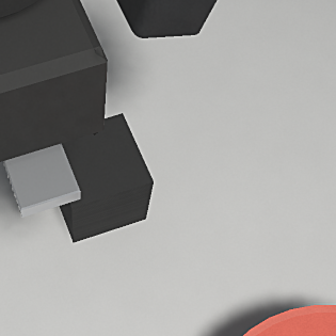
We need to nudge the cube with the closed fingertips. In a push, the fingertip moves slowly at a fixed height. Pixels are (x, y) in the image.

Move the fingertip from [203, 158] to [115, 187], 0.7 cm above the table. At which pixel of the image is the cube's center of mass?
[97, 179]

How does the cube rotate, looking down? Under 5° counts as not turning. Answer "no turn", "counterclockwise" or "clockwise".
no turn
